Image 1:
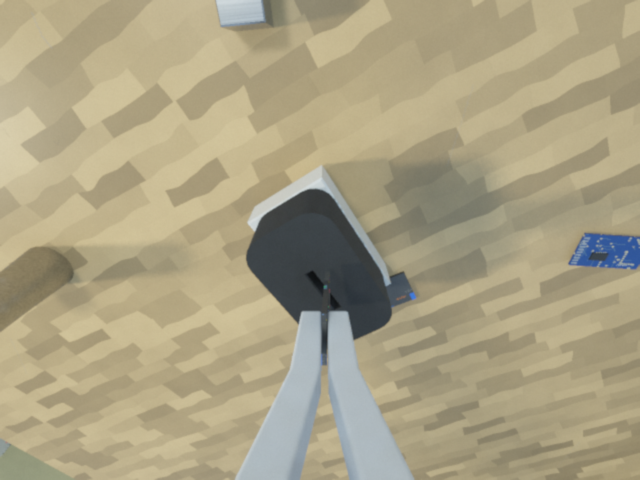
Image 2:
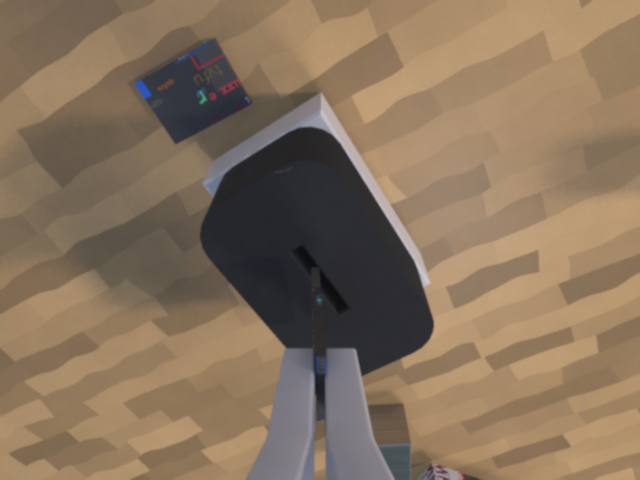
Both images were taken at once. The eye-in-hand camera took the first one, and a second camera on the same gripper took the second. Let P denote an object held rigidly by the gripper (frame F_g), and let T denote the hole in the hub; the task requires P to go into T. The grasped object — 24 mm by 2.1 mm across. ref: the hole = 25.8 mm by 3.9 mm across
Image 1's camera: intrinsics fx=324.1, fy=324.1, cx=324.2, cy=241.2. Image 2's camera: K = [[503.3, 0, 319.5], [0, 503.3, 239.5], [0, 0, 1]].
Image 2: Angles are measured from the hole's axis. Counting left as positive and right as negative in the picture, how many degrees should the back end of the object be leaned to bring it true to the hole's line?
3°
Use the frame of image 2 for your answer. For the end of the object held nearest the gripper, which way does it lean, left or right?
right
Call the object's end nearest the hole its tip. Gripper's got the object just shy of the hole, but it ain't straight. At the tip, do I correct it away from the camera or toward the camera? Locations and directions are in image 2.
Away
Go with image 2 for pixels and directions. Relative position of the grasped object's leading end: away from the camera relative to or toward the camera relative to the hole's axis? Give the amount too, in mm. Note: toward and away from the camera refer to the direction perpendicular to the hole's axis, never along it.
away, 2.8 mm
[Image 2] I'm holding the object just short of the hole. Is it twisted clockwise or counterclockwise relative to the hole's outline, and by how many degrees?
Clockwise, 32 degrees.
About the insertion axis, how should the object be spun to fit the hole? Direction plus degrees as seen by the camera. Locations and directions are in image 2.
CCW 32°
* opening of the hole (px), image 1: (324, 291)
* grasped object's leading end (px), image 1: (327, 294)
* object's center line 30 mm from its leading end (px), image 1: (324, 337)
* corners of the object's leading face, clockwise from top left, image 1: (325, 271), (330, 271), (329, 315), (325, 315)
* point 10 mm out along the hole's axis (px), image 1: (324, 305)
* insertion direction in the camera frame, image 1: [0.00, -0.49, 0.87]
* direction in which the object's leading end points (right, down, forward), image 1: [0.05, -0.39, 0.92]
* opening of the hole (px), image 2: (320, 281)
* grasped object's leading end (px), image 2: (315, 299)
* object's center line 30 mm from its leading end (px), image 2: (320, 383)
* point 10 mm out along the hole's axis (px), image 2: (320, 301)
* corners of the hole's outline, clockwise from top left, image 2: (290, 252), (302, 246), (348, 308), (337, 313)
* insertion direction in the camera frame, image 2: [0.00, -0.49, 0.87]
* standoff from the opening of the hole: 5.3 mm
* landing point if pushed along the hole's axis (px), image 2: (315, 288)
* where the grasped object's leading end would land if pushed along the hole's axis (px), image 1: (327, 287)
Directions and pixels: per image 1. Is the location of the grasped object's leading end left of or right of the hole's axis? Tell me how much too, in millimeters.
right, 1.6 mm
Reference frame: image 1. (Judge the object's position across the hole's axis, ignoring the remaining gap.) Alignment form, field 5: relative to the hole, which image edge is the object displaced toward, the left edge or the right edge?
Right edge
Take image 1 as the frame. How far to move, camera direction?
2.7 mm away from the camera.
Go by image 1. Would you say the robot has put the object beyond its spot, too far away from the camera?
No
